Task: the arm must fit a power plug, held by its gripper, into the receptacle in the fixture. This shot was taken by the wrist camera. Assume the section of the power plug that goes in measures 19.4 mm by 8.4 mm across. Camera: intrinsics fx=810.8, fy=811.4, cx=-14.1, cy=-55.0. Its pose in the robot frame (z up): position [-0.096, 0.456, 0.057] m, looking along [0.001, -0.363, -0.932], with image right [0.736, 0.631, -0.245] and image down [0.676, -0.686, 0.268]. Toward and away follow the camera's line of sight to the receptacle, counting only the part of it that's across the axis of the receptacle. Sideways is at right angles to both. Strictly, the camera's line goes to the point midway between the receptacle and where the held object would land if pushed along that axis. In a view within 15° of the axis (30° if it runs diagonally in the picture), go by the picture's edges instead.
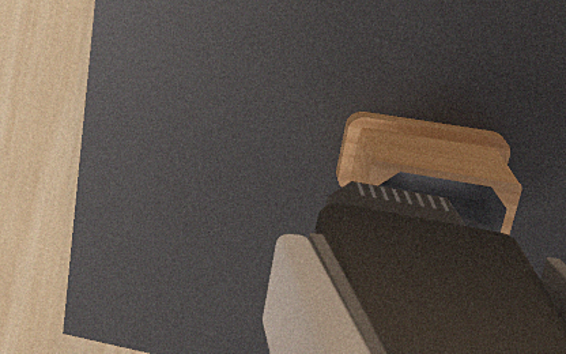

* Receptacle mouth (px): (439, 202)
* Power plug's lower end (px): (392, 212)
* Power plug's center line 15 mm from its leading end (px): (417, 274)
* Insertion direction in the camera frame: [0.24, -0.27, 0.93]
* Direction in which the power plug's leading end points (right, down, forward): [0.24, -0.27, 0.93]
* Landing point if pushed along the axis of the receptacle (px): (377, 172)

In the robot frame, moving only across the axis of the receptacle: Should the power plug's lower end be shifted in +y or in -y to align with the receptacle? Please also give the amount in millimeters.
+y, 3.4 mm

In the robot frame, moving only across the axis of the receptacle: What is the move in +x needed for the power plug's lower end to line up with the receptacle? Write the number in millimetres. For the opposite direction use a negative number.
10.3

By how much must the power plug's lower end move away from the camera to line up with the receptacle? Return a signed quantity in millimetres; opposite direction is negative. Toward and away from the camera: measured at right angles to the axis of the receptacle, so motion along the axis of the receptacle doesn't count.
8.3

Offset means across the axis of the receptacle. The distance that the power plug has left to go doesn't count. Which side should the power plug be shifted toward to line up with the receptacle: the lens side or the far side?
the far side

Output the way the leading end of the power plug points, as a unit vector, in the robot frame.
[0.00, 0.00, -1.00]

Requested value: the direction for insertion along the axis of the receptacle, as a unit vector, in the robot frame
[0.00, 0.00, -1.00]
